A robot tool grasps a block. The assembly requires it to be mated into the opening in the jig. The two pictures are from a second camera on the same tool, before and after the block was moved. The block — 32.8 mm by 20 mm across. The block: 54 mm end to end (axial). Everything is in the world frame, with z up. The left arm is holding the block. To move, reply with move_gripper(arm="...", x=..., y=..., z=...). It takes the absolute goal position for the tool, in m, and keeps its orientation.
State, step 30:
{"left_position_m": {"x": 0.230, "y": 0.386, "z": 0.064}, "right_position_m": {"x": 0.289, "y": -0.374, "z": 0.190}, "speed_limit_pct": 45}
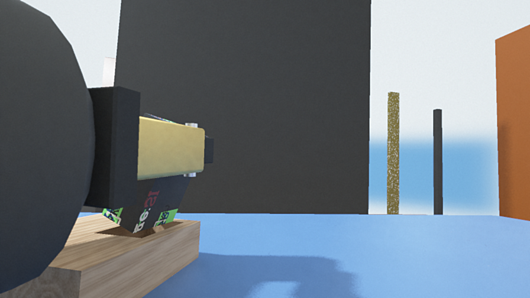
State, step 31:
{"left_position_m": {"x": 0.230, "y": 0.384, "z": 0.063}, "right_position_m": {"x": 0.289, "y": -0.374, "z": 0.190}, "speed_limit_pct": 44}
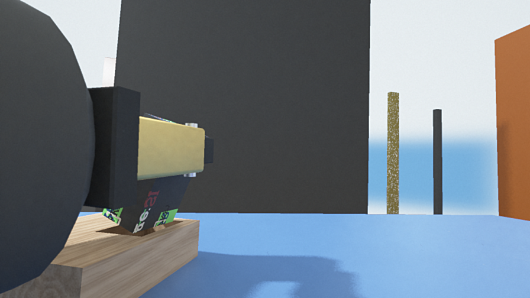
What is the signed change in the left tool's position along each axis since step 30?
{"x": 0.000, "y": -0.002, "z": -0.001}
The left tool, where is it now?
{"x": 0.230, "y": 0.384, "z": 0.063}
